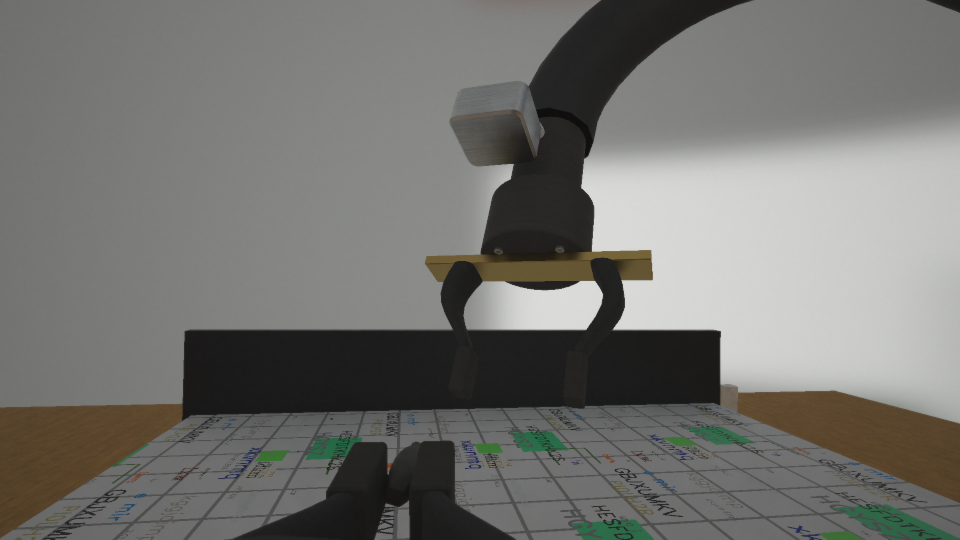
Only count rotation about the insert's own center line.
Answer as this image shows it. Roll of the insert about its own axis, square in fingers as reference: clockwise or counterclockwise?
Clockwise
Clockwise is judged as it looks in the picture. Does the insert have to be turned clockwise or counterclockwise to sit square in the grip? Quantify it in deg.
Counterclockwise, 17°
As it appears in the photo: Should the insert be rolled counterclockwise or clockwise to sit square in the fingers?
Counterclockwise
